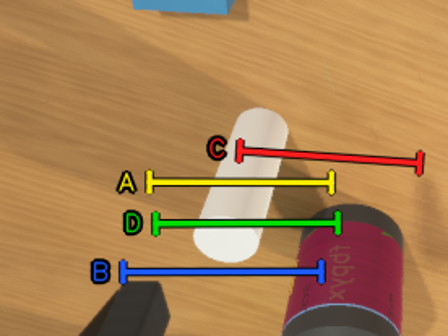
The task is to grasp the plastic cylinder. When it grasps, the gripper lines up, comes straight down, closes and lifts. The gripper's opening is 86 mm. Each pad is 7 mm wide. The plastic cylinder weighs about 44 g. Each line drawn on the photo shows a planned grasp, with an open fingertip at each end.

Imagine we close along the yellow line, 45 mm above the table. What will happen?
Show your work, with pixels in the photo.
Open fingertips: (149, 181) and (331, 182)
Way in: clear.
The fingers overlap it by 37 mm from their tips.
Width at the pads: 27 mm
Once gripped, the pads press on it head-on.
Weight: about 44 g
Center of mass: (245, 178), 1 mm horizontally from the middle of where it's gripped
The pads can hold that.
Answer: It's held firmly, and lifts cleanly.
